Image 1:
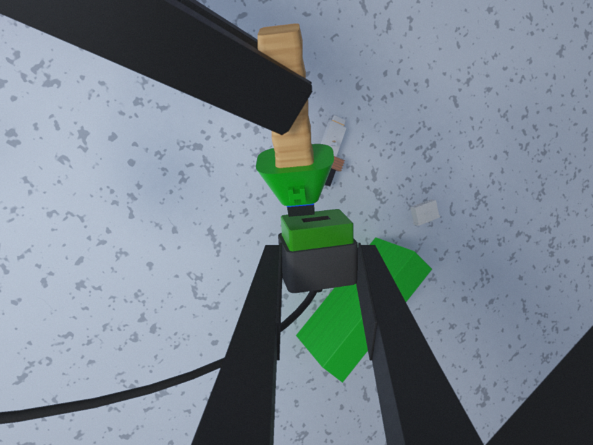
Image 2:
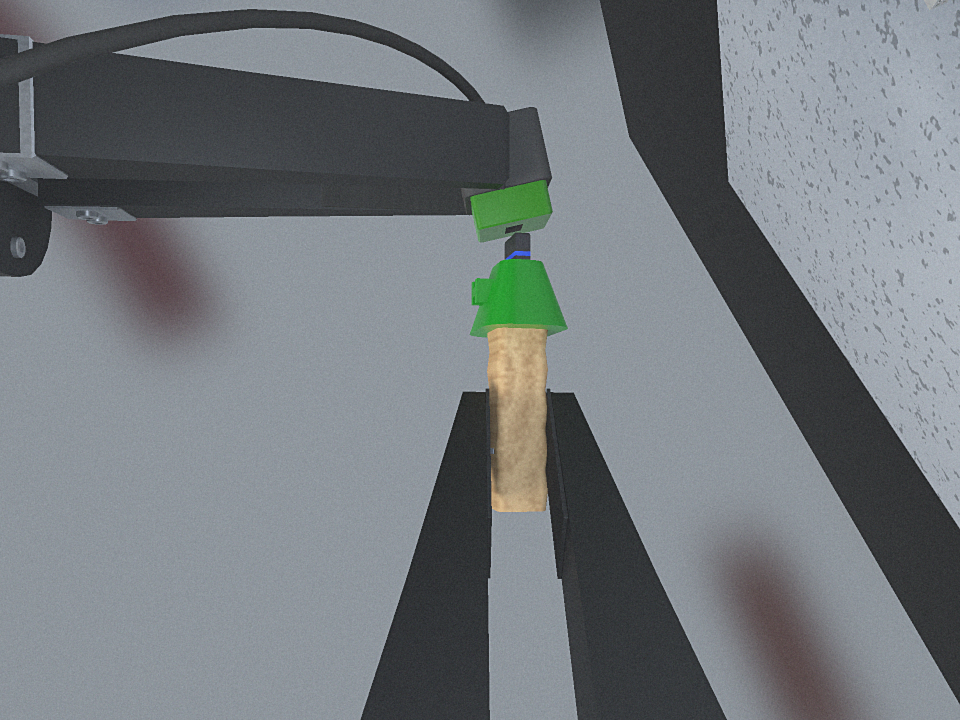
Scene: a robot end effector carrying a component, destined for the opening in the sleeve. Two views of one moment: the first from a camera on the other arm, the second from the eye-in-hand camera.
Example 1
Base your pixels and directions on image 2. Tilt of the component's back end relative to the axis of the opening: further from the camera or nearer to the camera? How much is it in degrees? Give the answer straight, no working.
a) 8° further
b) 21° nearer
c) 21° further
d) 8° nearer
d

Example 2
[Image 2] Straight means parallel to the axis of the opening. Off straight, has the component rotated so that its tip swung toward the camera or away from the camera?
Away from the camera

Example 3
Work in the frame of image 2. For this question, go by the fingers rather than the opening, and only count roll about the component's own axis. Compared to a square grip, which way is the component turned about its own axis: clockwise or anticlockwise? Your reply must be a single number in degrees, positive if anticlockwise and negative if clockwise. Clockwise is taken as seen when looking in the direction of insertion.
-13

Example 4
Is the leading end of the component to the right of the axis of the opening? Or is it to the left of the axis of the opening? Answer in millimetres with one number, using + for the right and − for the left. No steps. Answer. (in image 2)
0

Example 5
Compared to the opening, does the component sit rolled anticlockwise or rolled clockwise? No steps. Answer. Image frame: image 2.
Clockwise

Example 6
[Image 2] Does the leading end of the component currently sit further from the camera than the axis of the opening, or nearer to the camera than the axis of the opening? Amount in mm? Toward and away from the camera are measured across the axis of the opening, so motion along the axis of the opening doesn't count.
Nearer, 5 mm
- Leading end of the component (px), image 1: (301, 213)
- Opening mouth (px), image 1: (315, 218)
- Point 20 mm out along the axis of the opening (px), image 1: (314, 165)
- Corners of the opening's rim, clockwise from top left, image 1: (301, 218), (327, 215), (330, 219), (303, 222)
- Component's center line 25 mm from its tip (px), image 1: (293, 151)
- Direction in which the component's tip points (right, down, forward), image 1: [0.11, 0.81, 0.57]
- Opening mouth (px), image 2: (513, 229)
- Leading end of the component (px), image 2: (517, 237)
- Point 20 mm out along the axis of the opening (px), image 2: (531, 309)
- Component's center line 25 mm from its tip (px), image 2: (516, 342)
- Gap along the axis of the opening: 3 mm
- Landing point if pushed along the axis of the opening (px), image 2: (514, 225)
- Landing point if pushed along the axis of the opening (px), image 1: (301, 220)

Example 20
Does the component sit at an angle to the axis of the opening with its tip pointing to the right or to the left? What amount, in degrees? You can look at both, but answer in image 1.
Right, 4°

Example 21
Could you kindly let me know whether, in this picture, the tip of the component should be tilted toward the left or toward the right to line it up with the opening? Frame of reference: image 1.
The tip should be tilted toward the left.
